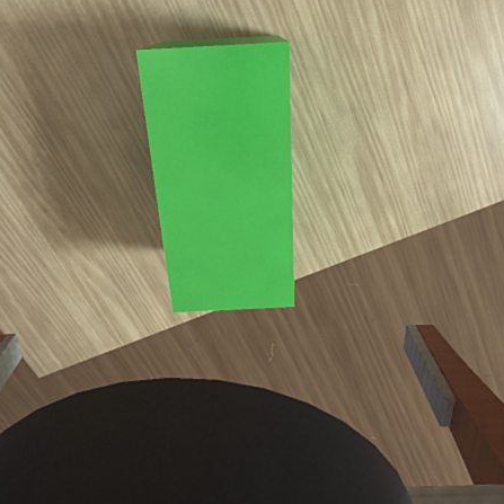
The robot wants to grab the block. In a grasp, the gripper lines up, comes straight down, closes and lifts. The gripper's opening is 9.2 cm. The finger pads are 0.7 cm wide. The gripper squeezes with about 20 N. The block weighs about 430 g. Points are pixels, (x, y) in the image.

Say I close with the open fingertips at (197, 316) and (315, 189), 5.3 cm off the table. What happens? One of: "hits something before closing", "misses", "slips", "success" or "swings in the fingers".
slips
